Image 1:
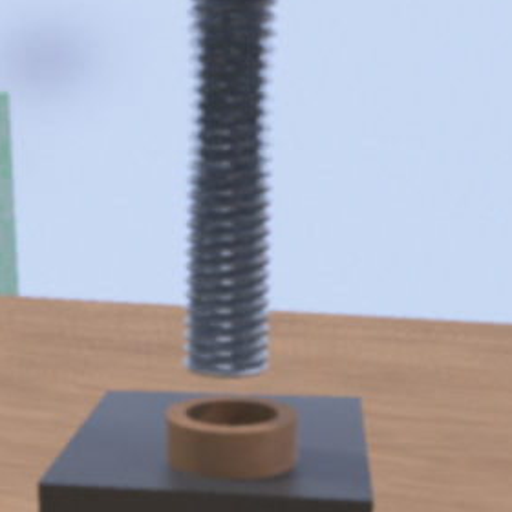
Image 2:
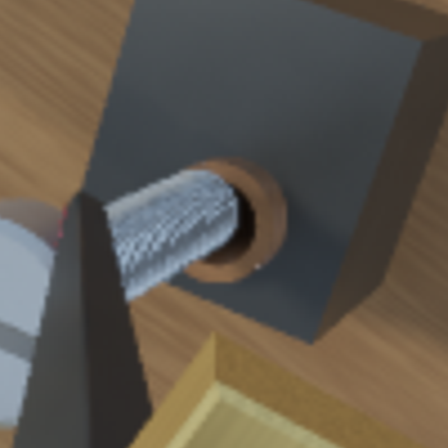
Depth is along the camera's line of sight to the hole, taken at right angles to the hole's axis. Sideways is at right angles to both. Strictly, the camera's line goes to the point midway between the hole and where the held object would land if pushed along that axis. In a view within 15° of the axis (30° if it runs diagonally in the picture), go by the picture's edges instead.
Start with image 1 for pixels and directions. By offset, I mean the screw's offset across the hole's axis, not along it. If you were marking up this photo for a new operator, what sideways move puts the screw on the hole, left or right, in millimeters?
Right, 1 mm
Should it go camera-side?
Yes.
